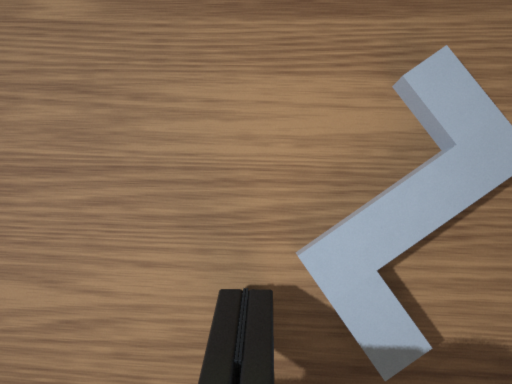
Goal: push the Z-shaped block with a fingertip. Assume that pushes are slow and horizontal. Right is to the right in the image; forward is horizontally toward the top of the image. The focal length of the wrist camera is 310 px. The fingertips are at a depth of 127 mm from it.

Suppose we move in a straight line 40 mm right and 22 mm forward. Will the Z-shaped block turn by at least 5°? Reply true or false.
false

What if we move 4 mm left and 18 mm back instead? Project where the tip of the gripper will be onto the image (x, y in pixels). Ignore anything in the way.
(235, 350)

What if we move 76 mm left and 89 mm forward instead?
(77, 97)

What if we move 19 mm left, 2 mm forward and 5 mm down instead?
(203, 296)

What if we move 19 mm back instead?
(246, 355)

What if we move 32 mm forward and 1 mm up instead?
(246, 226)
